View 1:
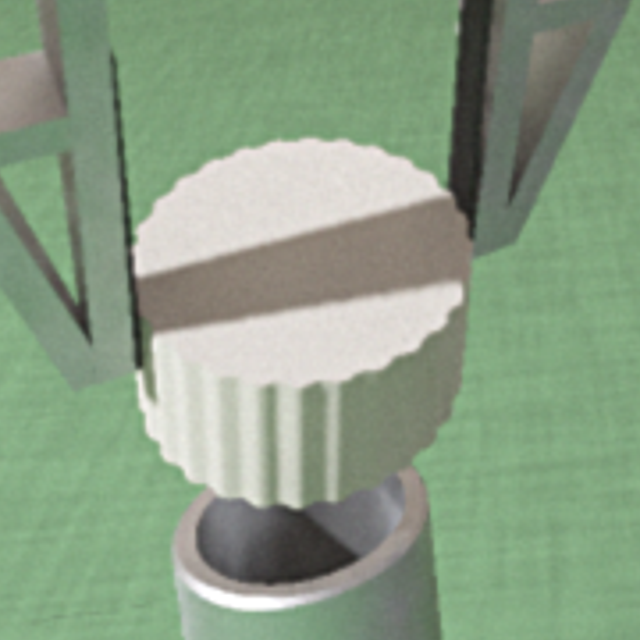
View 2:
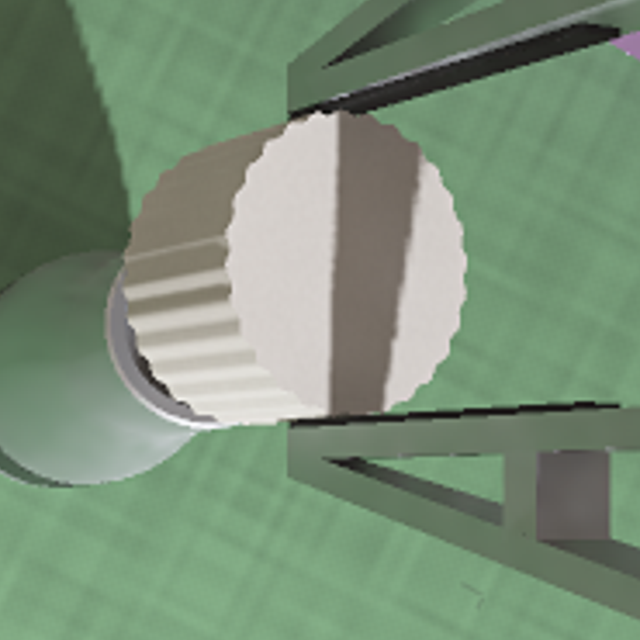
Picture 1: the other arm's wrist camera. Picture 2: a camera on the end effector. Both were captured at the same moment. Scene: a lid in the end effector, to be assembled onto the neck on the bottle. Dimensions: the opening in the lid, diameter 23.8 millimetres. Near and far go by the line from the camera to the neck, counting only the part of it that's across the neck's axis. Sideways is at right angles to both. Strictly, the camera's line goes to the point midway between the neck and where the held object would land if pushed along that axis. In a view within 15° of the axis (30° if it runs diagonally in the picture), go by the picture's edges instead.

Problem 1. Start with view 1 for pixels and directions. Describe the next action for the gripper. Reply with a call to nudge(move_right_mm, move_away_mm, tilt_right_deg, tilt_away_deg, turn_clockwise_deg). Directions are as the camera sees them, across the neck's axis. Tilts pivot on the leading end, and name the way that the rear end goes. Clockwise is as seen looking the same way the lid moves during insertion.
nudge(-1.8, -2.0, -4, 21, 0)
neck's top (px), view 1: x=302, y=513
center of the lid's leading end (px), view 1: x=305, y=367
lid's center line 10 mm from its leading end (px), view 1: x=305, y=288
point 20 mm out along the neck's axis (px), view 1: x=277, y=312
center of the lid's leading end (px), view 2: x=239, y=284
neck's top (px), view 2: x=211, y=323
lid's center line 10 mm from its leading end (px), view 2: x=313, y=271
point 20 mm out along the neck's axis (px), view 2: x=281, y=296
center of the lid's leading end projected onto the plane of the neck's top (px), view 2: x=197, y=302
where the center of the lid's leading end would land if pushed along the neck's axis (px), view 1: x=320, y=495

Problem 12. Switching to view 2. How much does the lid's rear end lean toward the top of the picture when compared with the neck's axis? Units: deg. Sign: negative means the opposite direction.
-9
